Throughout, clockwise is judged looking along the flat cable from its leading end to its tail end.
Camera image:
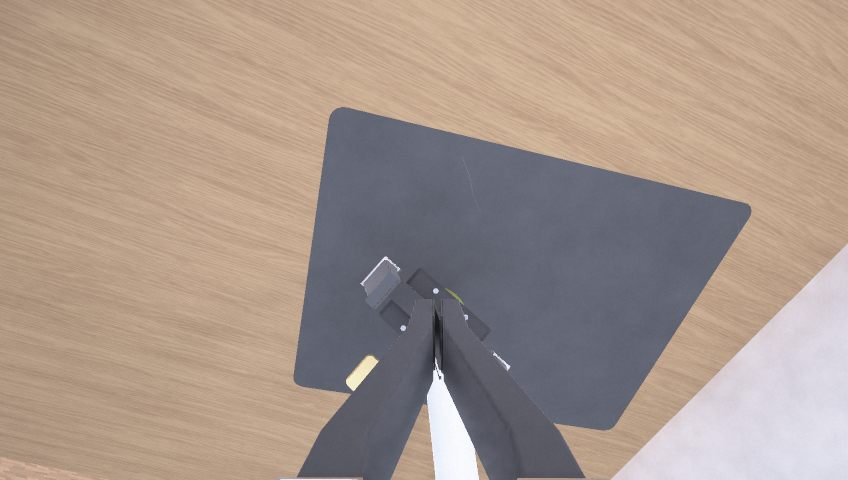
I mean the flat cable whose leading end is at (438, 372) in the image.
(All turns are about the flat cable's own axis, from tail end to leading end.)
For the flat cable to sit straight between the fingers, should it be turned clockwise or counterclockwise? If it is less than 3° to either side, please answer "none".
counterclockwise
